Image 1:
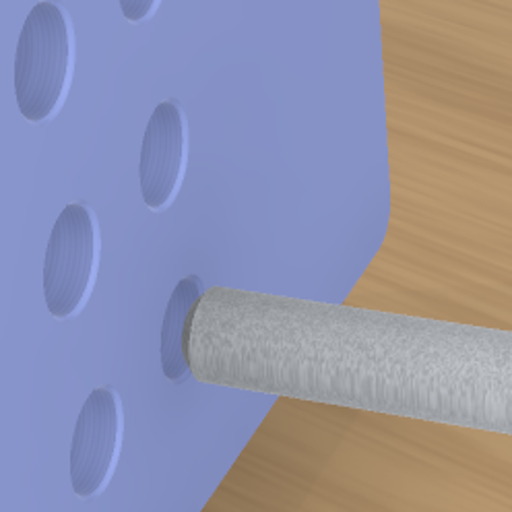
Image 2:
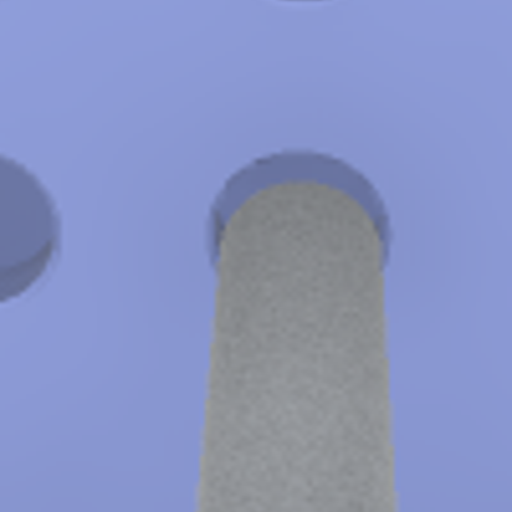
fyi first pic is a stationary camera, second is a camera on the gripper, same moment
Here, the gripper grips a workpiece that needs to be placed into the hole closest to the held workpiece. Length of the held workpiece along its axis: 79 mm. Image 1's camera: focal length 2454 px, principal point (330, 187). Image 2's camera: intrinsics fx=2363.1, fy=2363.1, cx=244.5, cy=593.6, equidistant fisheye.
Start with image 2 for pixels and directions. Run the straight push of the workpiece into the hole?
Yes. It's lined up and straight, so push it straight in.
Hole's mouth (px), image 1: (184, 329)
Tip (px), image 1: (195, 331)
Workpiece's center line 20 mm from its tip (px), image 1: (364, 359)
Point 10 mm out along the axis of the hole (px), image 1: (267, 343)
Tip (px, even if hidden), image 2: (300, 246)
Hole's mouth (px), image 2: (298, 236)
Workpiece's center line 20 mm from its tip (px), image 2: (298, 379)
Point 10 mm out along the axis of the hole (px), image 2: (297, 298)
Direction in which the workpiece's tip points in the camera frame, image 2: [0.03, -0.53, 0.85]
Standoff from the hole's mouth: 1.3 mm
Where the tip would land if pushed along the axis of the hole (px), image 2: (300, 239)
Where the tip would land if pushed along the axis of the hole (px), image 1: (185, 330)
